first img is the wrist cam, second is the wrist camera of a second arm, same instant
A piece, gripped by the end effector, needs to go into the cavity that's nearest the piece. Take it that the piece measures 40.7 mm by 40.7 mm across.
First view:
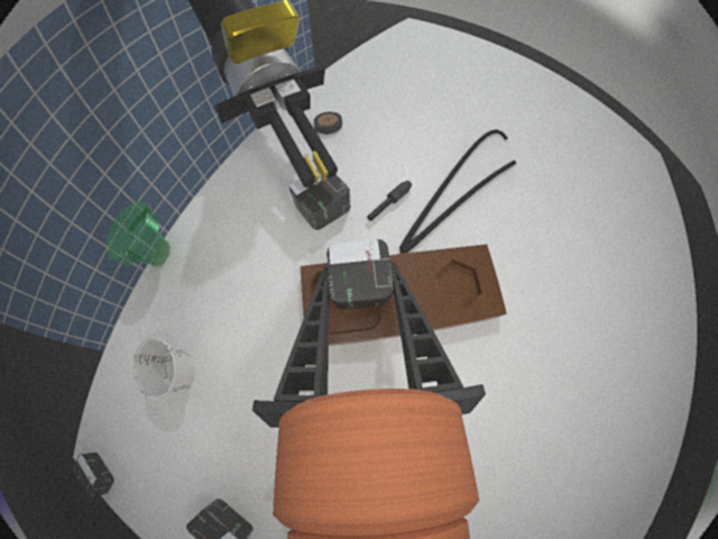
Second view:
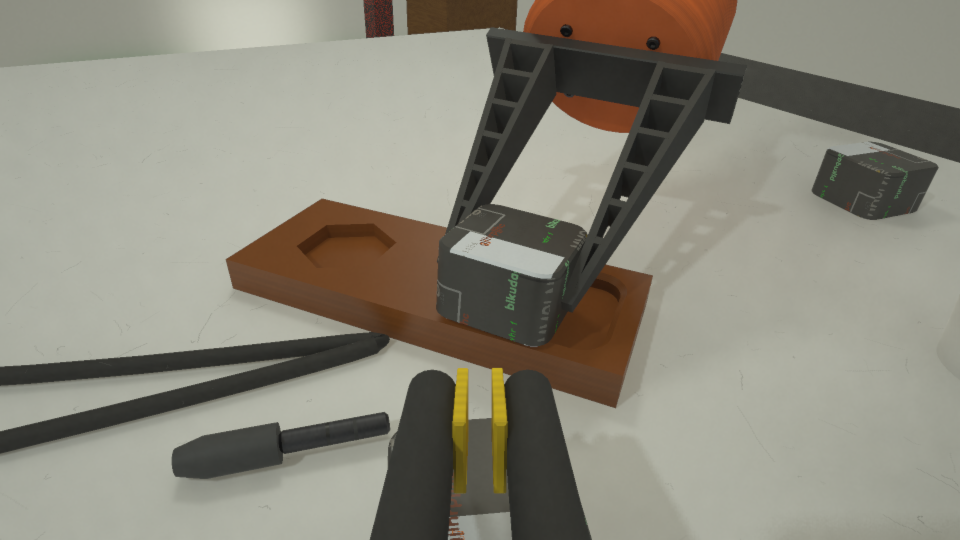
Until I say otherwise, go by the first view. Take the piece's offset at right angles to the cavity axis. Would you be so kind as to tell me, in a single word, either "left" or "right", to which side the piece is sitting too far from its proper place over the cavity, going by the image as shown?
right

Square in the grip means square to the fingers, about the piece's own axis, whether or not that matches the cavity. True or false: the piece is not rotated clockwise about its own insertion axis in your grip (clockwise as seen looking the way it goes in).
True

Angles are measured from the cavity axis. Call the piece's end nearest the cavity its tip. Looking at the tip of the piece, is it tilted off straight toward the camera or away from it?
Away

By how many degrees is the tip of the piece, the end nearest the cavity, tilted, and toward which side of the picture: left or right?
2° to the right

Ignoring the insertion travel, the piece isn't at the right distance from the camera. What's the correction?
Bring it closer to the camera.

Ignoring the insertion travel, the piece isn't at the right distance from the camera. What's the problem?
It's too far from the camera.

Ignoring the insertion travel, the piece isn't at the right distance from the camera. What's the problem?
It's too far from the camera.

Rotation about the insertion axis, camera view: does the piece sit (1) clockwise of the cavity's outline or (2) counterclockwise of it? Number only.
1

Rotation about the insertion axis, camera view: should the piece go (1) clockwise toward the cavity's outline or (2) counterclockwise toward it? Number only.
2

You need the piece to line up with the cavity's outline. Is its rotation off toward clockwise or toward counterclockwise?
It's off toward clockwise.
